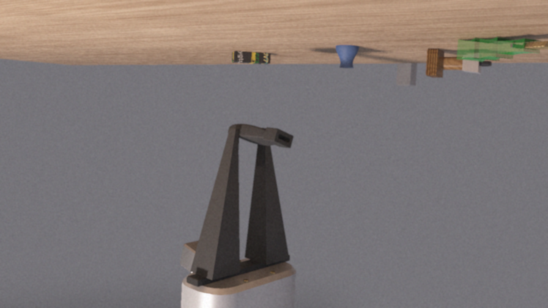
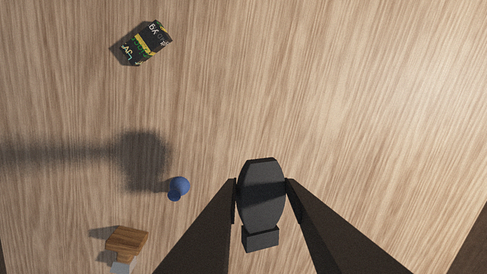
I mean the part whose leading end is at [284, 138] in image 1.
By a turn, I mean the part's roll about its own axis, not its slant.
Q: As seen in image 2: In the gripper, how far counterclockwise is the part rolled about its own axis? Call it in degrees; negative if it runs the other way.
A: 18
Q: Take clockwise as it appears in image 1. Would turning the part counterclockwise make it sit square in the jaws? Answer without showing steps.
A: yes
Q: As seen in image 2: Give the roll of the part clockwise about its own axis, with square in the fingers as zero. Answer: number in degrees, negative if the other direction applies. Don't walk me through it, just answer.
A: -18
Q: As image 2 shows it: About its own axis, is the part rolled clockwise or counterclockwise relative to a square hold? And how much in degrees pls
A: 18 degrees counterclockwise
